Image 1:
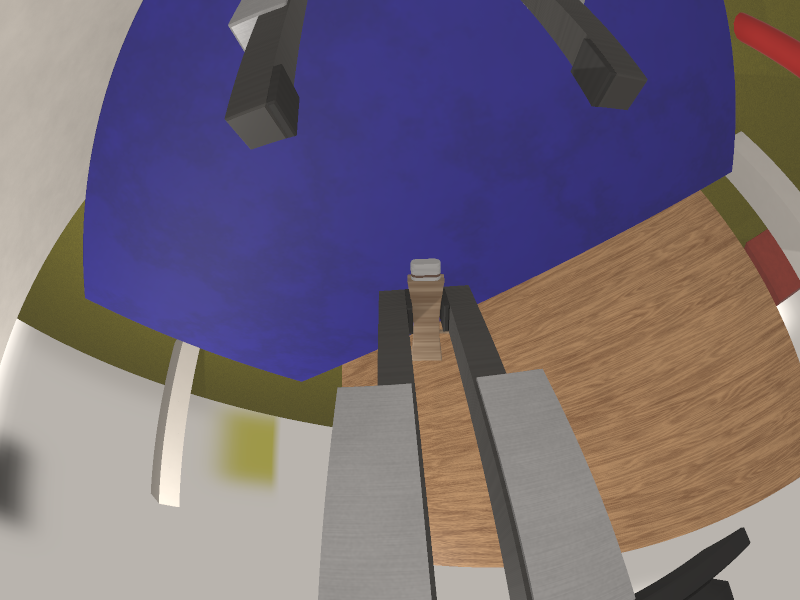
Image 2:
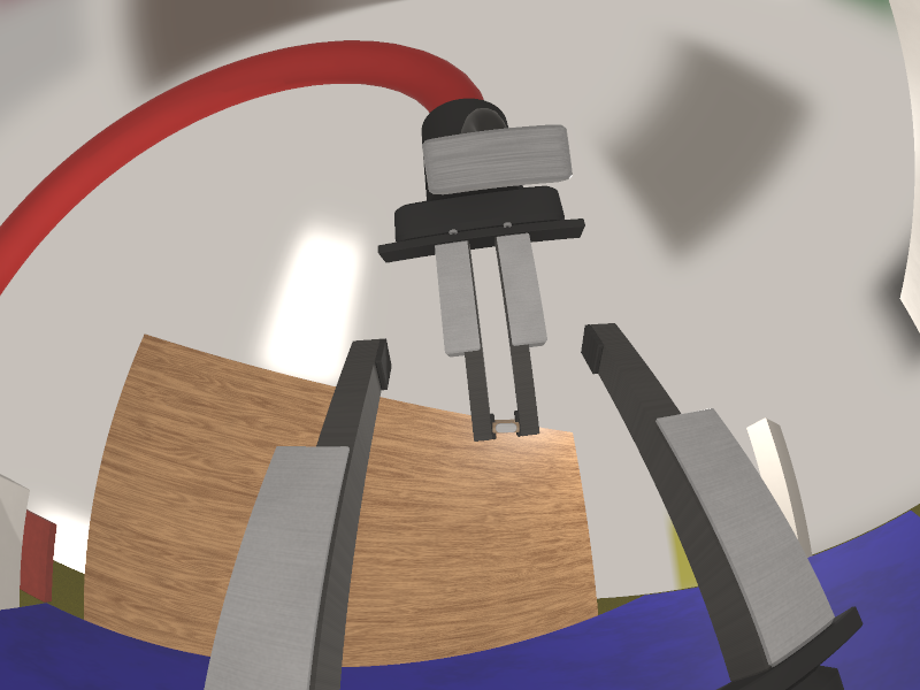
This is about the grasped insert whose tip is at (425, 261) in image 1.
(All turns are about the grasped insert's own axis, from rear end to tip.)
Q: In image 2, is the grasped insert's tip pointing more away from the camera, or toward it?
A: Toward
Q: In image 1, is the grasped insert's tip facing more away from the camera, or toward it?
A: Toward
